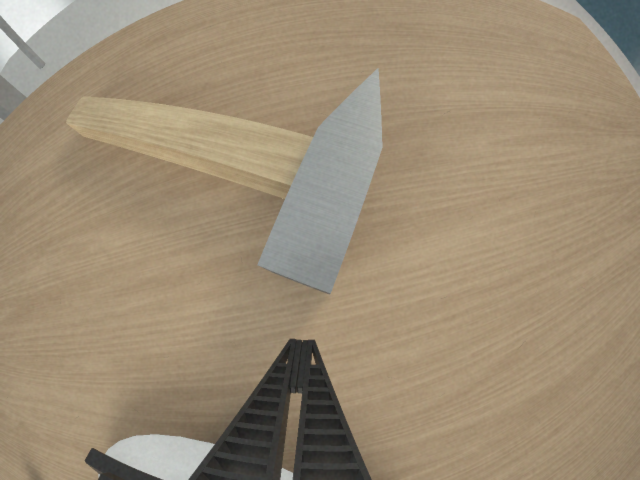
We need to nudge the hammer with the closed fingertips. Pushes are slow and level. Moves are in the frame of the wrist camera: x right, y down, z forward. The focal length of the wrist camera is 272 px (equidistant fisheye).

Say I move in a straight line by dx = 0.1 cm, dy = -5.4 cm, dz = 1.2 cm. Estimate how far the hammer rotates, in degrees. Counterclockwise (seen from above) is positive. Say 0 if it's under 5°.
0
